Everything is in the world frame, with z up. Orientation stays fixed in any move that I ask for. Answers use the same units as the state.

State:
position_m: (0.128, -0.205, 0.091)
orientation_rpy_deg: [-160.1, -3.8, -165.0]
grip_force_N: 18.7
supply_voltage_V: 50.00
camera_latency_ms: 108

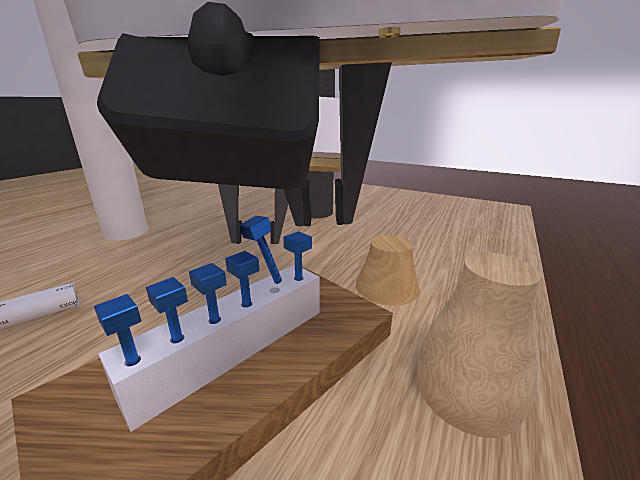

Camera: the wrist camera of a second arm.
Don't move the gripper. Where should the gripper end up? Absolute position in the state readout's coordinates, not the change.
(0.128, -0.205, 0.091)
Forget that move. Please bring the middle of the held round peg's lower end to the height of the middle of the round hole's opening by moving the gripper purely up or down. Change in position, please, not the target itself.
(0.000, 0.000, -0.007)
